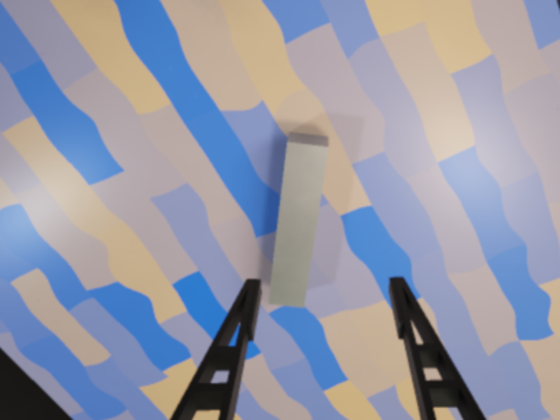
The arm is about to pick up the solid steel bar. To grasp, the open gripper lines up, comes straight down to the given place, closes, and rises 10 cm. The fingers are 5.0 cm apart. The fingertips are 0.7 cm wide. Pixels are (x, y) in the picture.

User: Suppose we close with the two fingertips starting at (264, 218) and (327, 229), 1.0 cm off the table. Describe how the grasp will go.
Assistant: It's held firmly, and lifts cleanly.
